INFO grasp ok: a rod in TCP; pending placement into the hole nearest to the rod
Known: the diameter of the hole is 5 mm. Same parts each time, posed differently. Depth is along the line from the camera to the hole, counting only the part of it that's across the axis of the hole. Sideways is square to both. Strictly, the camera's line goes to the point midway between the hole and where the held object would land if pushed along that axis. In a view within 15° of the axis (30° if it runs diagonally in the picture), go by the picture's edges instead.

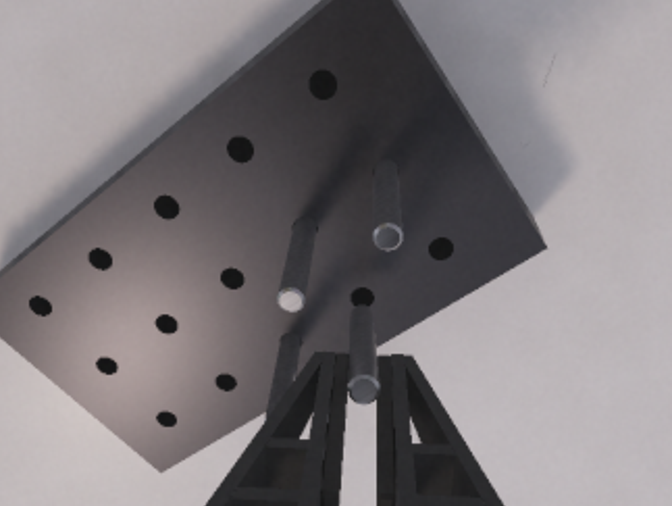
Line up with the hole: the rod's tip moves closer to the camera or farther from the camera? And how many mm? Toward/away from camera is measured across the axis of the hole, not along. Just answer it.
1.1 mm farther
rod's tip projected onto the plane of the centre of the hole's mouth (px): (362, 293)
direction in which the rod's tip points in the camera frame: [0.03, -0.32, 0.95]

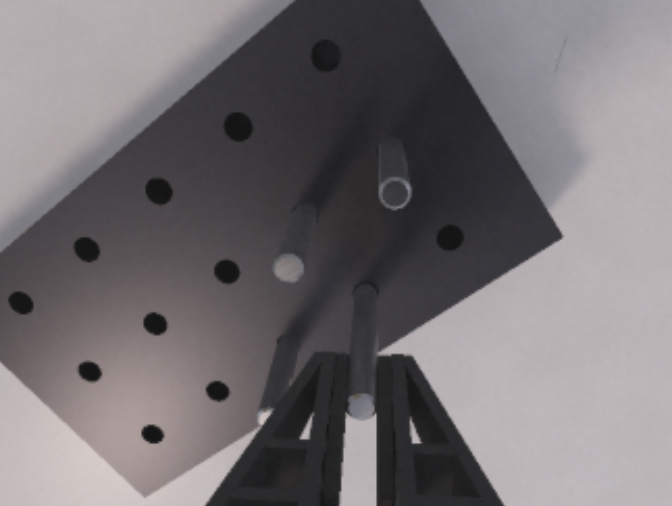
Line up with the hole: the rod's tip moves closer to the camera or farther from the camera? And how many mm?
0.0 mm
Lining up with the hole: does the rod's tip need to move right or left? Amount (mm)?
0.0 mm
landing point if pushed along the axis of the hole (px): (365, 293)
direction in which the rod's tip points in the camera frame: [0.05, -0.48, 0.88]

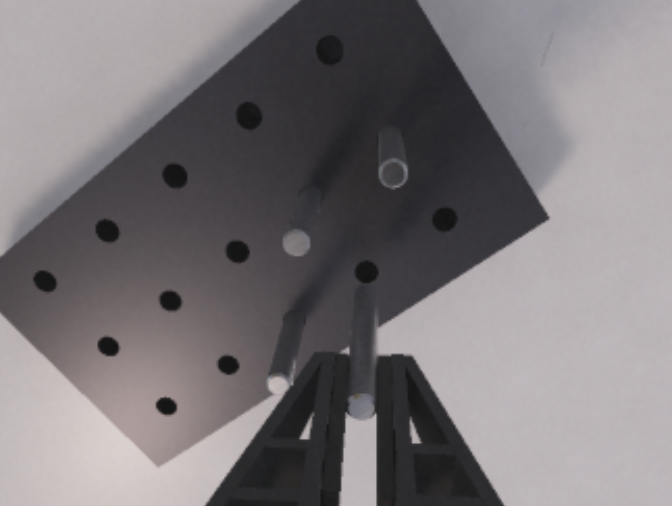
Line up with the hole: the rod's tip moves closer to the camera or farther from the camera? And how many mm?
0.0 mm
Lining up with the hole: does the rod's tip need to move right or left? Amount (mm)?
0.0 mm
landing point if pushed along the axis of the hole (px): (366, 272)
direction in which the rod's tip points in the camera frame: [0.05, -0.48, 0.88]

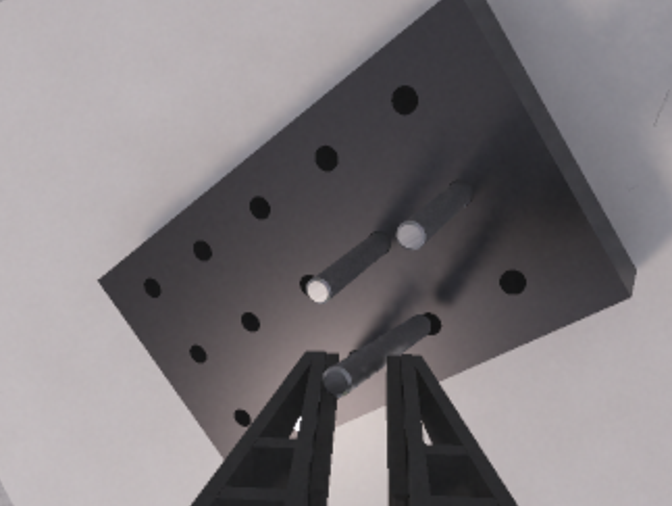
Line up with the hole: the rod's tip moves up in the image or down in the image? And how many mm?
2.0 mm down
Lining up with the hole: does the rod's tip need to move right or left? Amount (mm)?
0.2 mm right
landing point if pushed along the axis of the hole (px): (429, 314)
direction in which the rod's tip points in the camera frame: [0.39, -0.24, 0.89]

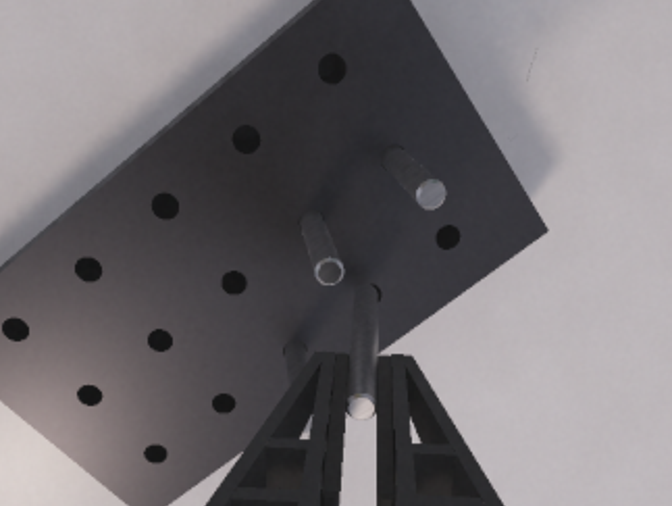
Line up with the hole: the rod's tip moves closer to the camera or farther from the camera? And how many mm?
2.8 mm farther
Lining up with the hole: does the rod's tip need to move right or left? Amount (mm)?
0.6 mm right
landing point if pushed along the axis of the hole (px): (361, 285)
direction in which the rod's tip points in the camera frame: [0.05, -0.48, 0.88]
